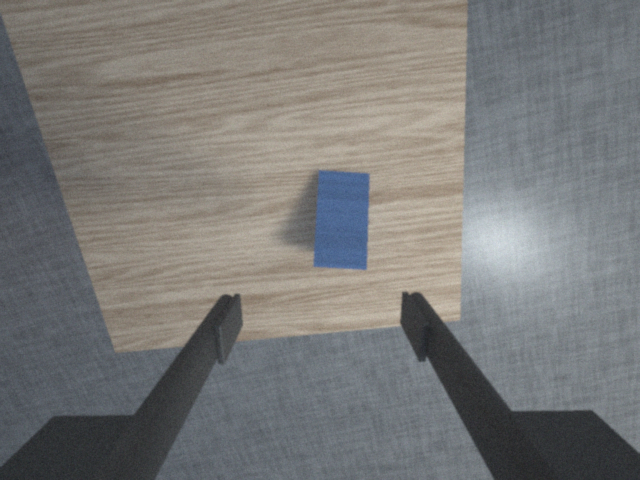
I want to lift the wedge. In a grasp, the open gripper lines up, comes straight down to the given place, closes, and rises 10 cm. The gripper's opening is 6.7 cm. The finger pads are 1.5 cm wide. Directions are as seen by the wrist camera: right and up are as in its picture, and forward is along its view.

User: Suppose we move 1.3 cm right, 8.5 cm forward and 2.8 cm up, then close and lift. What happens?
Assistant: It's held firmly, and lifts cleanly.
